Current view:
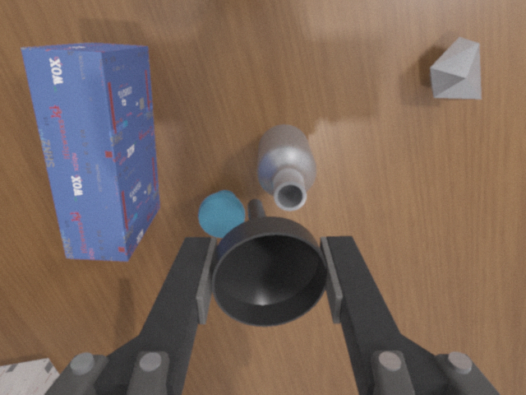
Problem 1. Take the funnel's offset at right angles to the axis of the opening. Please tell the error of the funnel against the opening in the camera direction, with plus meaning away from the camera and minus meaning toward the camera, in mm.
+2.4 mm

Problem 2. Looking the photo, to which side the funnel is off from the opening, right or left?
Left

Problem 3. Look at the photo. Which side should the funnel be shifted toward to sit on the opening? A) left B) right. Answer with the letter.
B

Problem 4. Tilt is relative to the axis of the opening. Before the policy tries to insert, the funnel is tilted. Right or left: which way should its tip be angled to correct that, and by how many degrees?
Right, 7.0 degrees
